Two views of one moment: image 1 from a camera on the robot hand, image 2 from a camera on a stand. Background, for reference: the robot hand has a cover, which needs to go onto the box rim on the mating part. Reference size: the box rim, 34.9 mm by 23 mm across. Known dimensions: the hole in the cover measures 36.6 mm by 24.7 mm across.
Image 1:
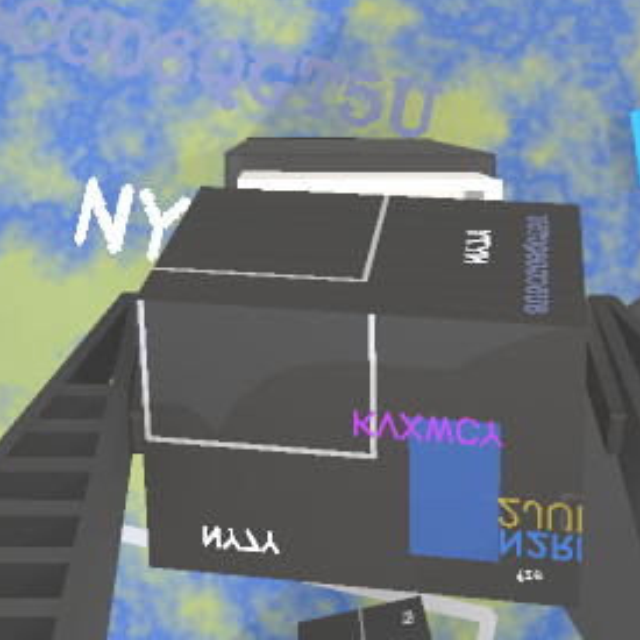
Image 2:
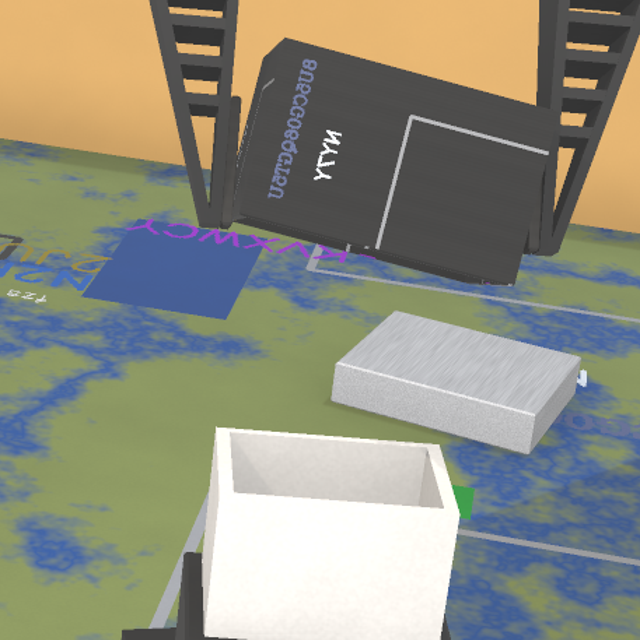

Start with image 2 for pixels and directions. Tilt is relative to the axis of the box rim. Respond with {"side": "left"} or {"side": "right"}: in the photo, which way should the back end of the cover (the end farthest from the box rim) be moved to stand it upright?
{"side": "left"}

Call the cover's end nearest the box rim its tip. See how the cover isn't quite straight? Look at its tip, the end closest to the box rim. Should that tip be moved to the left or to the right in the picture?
Right

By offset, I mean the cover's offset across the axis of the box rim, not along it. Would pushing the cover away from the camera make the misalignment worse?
Yes

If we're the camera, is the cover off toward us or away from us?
away from us

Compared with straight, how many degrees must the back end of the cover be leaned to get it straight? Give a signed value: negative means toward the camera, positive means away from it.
-22°

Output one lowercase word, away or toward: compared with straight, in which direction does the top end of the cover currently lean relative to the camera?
away

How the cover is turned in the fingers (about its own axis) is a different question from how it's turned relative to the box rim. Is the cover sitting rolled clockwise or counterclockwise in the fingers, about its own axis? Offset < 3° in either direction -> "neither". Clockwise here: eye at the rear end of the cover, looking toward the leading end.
neither

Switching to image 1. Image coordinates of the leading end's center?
(387, 313)

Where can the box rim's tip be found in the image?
(369, 268)

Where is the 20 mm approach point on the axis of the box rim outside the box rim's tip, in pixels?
(378, 288)

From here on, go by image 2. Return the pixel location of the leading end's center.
(361, 251)

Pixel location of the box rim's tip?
(333, 469)

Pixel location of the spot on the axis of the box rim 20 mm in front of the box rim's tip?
(349, 346)

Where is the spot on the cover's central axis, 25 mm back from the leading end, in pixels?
(404, 84)

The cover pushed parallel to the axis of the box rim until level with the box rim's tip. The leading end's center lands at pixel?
(333, 466)

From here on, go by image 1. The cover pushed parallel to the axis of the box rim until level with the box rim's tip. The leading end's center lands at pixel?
(369, 274)
